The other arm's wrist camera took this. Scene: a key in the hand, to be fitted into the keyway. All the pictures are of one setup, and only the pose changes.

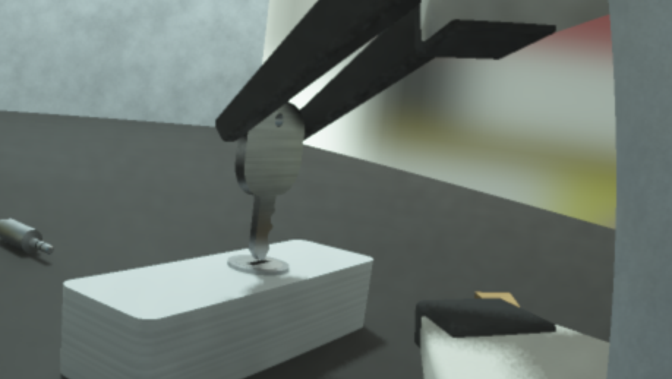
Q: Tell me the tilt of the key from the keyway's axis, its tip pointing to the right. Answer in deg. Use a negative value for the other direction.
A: 0
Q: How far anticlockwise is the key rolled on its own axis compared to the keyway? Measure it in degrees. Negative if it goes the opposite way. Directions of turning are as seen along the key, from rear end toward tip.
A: 0
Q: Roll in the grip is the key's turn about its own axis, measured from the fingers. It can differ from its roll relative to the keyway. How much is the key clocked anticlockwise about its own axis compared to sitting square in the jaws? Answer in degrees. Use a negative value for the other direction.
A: 0
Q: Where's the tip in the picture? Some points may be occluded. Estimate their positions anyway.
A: (259, 258)
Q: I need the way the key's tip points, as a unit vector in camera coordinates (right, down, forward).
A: [-0.11, 0.99, 0.13]

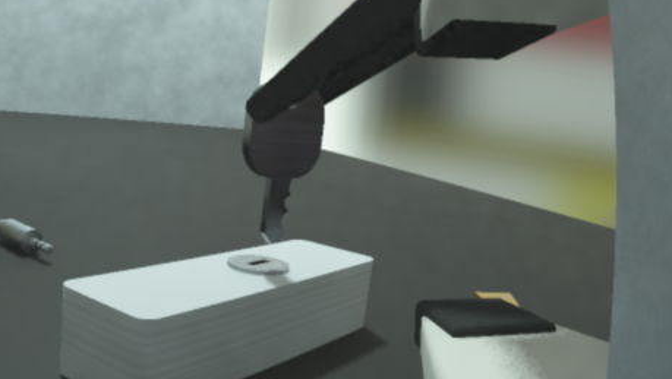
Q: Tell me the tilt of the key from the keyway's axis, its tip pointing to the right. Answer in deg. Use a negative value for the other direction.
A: 0
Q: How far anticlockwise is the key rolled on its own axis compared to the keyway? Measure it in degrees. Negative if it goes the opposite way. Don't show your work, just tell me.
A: -13
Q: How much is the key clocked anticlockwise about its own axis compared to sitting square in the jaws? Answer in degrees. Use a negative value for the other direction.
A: -30
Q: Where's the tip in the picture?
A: (272, 242)
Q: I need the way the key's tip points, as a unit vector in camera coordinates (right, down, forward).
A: [-0.11, 0.99, 0.13]

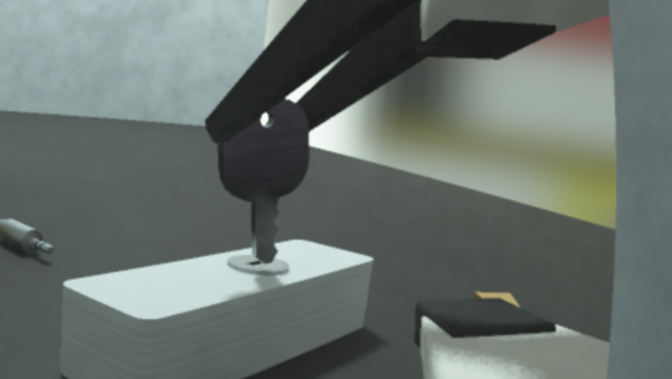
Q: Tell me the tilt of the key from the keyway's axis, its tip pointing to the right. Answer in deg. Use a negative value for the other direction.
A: +7
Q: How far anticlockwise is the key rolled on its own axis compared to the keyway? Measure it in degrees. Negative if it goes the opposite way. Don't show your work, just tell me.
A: -19
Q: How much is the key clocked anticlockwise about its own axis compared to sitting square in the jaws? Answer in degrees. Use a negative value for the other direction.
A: -20
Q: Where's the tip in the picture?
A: (266, 262)
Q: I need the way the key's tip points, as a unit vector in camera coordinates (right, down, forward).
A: [0.02, 0.97, 0.24]

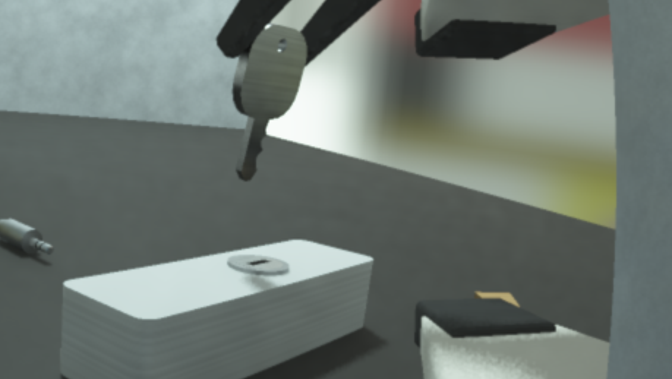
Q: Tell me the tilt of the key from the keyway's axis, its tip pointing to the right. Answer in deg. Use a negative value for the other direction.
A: -7
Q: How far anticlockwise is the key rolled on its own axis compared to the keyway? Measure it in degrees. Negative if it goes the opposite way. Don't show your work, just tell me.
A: 0
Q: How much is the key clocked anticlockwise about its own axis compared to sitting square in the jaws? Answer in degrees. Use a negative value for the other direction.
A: 0
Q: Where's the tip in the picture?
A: (244, 179)
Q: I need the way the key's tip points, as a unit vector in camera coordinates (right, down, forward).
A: [-0.23, 0.95, 0.22]

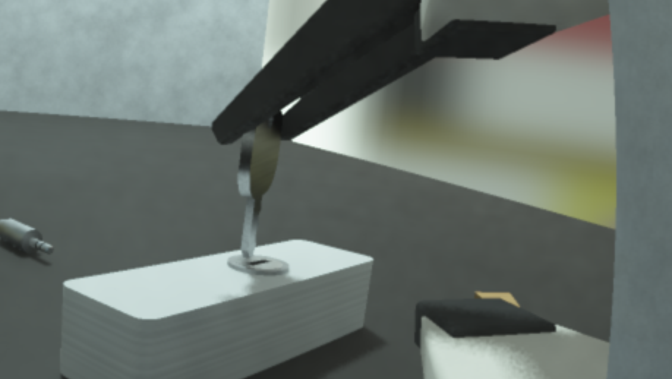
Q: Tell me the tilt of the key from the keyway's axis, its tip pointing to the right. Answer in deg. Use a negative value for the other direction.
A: -1
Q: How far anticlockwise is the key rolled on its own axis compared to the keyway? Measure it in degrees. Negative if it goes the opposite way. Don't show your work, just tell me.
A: +20
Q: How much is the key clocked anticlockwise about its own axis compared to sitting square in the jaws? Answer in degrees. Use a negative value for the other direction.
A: +20
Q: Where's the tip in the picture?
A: (247, 256)
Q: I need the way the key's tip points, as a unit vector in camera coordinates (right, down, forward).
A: [-0.12, 0.97, 0.20]

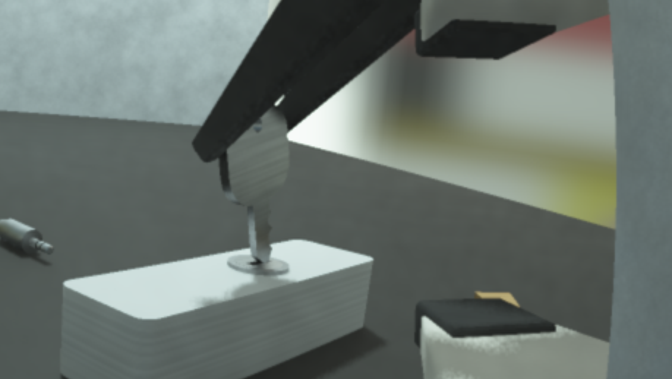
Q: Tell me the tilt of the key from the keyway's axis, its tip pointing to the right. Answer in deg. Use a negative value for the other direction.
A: +10
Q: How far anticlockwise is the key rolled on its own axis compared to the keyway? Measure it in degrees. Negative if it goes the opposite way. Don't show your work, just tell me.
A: 0
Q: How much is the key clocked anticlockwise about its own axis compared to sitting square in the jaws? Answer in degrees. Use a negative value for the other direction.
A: 0
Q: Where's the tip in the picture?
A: (263, 261)
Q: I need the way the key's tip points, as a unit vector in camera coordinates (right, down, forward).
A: [0.07, 0.96, 0.27]

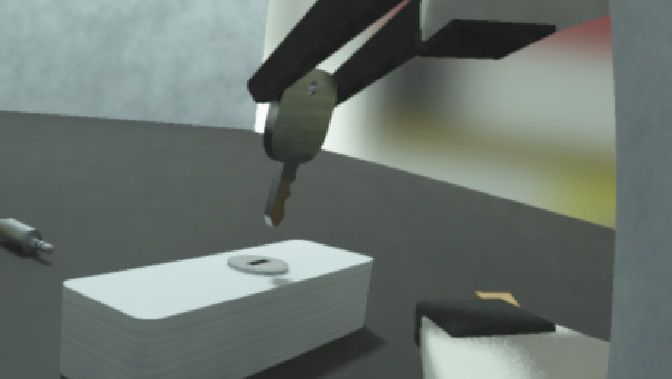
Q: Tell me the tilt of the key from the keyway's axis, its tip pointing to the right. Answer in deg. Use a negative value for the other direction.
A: -8
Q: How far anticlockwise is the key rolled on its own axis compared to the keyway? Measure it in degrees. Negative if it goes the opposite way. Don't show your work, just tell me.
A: 0
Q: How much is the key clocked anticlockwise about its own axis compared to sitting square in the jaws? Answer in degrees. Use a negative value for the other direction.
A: 0
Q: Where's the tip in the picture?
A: (272, 225)
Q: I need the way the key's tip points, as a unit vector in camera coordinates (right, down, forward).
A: [-0.24, 0.95, 0.20]

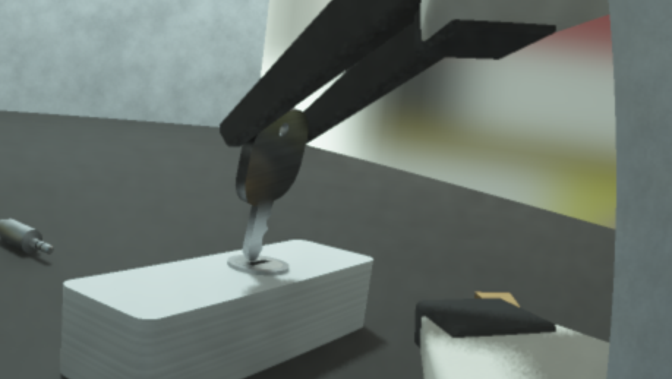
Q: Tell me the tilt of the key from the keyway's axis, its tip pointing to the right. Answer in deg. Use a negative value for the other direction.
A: -5
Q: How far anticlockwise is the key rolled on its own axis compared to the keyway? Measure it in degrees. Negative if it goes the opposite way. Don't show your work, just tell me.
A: +3
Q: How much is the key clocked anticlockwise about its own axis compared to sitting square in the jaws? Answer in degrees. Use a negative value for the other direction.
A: +1
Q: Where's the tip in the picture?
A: (251, 258)
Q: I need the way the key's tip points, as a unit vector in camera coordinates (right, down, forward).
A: [-0.19, 0.92, 0.35]
